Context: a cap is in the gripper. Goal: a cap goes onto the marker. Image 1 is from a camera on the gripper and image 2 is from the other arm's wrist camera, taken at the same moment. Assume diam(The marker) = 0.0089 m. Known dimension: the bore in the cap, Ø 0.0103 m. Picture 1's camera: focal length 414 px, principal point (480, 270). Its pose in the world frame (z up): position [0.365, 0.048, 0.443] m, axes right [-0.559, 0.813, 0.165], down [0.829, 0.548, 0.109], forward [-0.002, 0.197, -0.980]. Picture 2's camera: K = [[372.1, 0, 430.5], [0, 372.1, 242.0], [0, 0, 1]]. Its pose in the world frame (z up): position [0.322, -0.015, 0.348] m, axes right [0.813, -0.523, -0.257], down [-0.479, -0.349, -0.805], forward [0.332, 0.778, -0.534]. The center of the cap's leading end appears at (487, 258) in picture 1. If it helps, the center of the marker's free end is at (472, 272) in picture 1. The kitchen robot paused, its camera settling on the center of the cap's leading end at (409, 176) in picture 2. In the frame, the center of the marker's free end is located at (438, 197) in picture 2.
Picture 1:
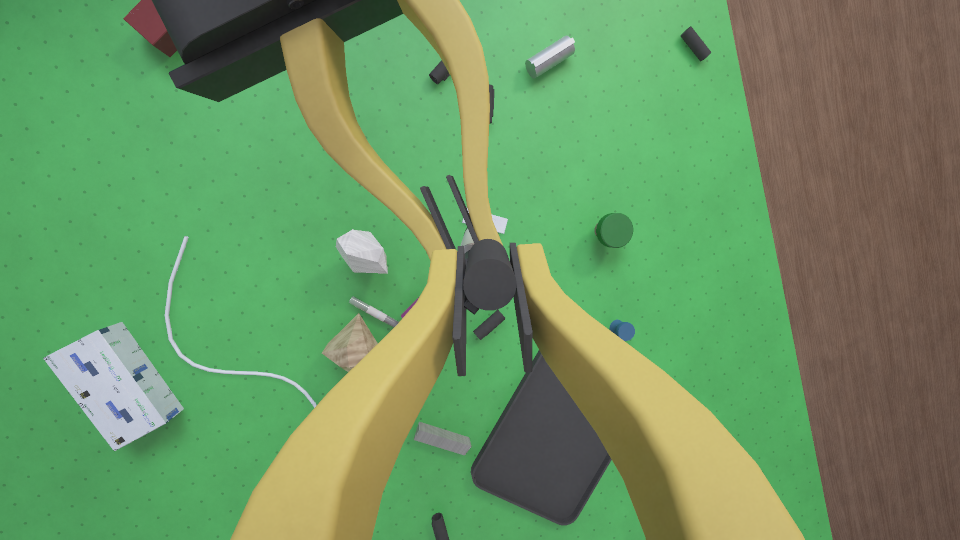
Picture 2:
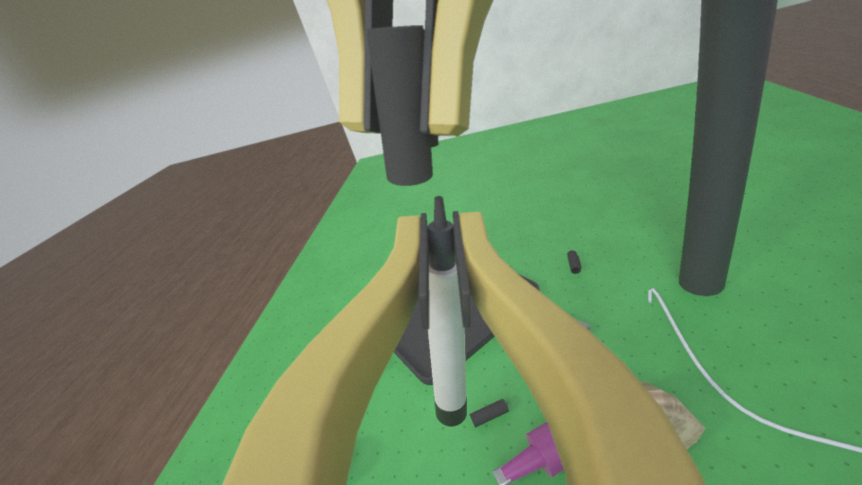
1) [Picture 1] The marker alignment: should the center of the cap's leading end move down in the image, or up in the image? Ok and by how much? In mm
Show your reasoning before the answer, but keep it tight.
Leading end at (487, 258), marker at (472, 272)
Gap along the axis ≈ 8.9 mm
Pushed straight on, it lands at (487, 253)
Its miss has a component of 18.9 px up in the image
Scale that way ≈ 2.78 px/mm
Offset = 18.9 / 2.78 = 6.8 mm
Answer: down, 6.8 mm
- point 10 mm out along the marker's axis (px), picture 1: (471, 279)
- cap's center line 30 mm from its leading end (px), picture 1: (489, 279)
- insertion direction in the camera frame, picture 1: [0.00, -0.21, 0.98]
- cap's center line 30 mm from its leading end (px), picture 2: (398, 58)
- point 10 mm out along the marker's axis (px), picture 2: (436, 166)
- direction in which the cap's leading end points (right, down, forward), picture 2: [0.06, 0.85, 0.53]
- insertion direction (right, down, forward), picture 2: [0.06, 0.85, 0.53]
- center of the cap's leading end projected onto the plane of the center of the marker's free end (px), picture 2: (412, 205)

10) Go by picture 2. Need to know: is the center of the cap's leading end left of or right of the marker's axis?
left
